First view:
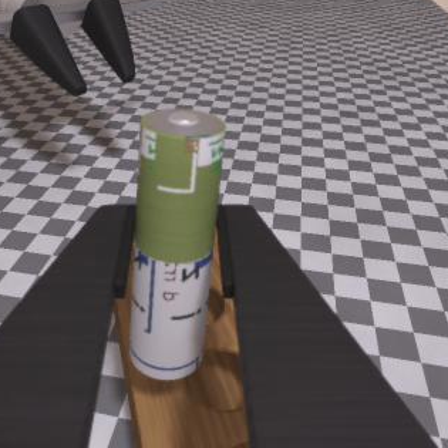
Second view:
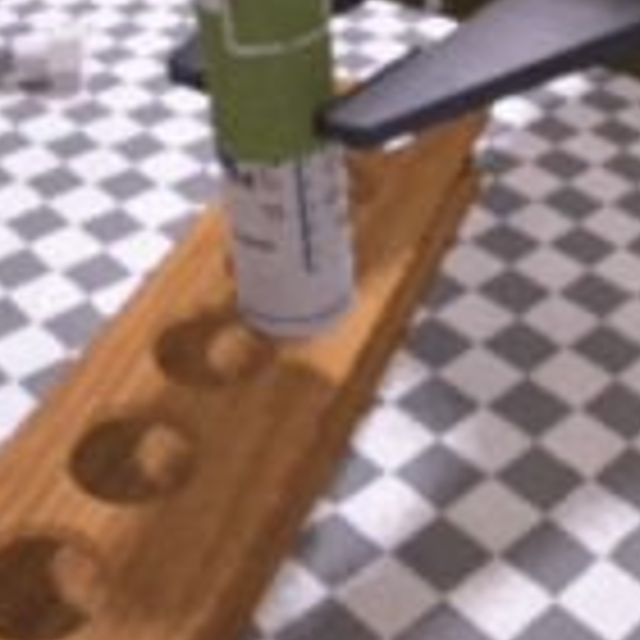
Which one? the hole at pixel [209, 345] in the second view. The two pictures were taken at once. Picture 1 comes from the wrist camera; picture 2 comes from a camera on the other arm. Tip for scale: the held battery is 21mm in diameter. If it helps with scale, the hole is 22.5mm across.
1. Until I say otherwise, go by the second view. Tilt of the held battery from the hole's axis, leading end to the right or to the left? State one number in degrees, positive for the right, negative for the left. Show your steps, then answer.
Leading end at (296, 300)
50 mm back along its center line: (267, 57)
If it were straight, that would be at (299, 54)
The difference has a component of 31.6 px to the left
At about 6.32 px/mm, that's 31.6 / 6.32 = 5.0 mm
Its top leans asin(5.0 / 50) = 6° that way, so its leading end points to the right
Answer: 6
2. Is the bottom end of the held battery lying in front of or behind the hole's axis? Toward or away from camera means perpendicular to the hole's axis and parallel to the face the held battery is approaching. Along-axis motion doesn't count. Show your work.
The second view: leading end at (296, 300), hole at (209, 345)
The first view: leading end at (165, 351), hole at (221, 373)
Let g be the gap along the axis, d the offset away from the second view's camera, and s the offset to the right in the second view
s ≈ 16.7 mm
In the second view it looks 7.3 mm out along the axis: 0.76 g + 0.65 d - 0.03 s = 7.3
In the first view it looks 4.5 mm out along the axis: 0.66 g - 0.54 d - 0.53 s = 4.5
Solving: g = 15.4 mm, d = -6.0 mm
Answer: in front
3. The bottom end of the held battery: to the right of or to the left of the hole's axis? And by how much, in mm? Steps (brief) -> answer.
Leading end at (296, 300), hole at (209, 345)
Gap along the axis ≈ 15.5 mm
Pushed straight in, it lands at (295, 363)
Its miss has a component of 86.2 px to the right
Scale that way ≈ 5.17 px/mm
Offset = 86.2 / 5.17 = 16.7 mm
Answer: 16.7 mm right
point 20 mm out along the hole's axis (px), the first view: (223, 323)
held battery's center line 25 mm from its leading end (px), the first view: (171, 277)
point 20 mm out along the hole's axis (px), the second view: (205, 263)
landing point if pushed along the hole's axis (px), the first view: (166, 390)
